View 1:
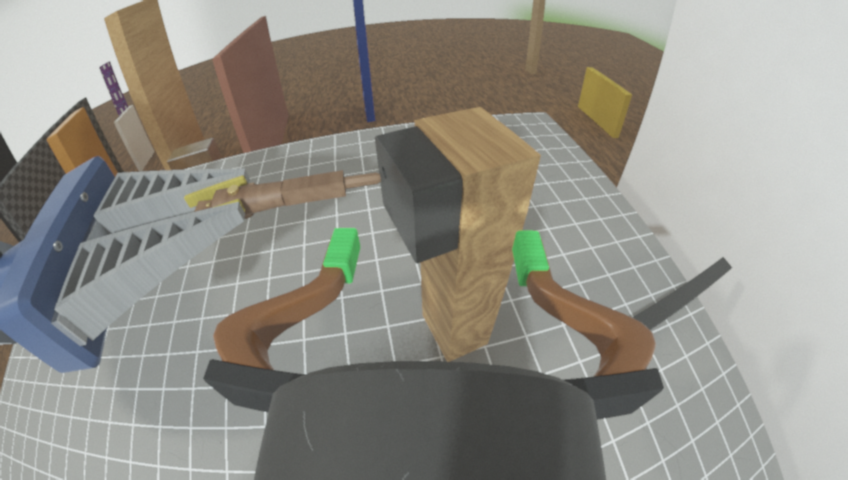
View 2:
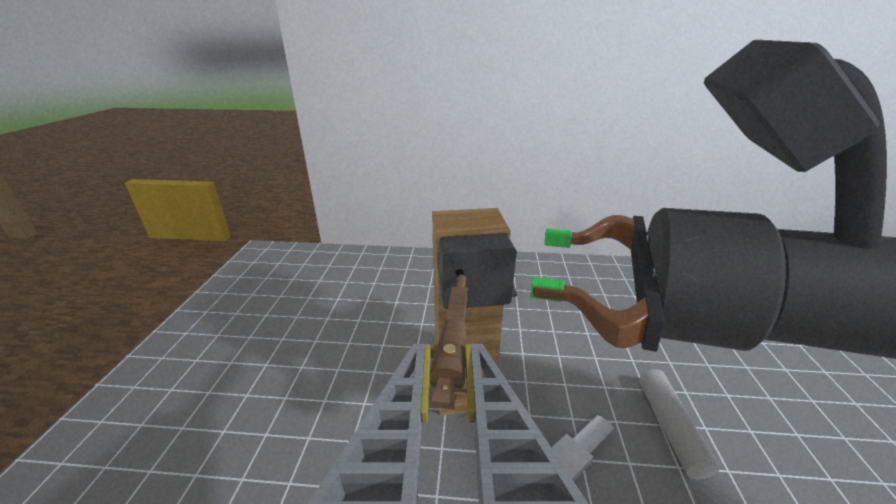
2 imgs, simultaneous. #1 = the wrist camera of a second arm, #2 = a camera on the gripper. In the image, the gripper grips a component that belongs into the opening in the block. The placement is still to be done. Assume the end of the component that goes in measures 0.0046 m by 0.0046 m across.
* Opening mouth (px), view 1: [384, 172]
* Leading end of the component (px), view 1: [380, 177]
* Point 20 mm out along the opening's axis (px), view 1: [336, 186]
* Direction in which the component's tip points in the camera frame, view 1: [0.98, -0.15, 0.11]
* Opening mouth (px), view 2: [459, 273]
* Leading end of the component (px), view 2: [461, 277]
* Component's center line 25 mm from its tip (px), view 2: [457, 306]
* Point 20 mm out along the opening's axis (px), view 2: [465, 295]
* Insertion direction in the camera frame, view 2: [-0.13, -0.51, 0.85]
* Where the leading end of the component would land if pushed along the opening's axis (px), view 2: [461, 274]
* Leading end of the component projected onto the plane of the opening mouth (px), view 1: [385, 176]

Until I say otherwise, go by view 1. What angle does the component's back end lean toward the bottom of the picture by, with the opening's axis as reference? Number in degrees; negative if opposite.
-8

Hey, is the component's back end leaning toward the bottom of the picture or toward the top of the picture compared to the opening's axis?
Up

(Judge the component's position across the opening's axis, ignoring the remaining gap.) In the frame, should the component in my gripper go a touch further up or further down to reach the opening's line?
up

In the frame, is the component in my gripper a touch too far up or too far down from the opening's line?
down

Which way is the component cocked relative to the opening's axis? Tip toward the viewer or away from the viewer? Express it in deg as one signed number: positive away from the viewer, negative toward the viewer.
-11

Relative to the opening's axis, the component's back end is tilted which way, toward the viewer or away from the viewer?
Away

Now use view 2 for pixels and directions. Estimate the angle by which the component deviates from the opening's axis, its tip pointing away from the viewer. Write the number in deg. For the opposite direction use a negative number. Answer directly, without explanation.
3
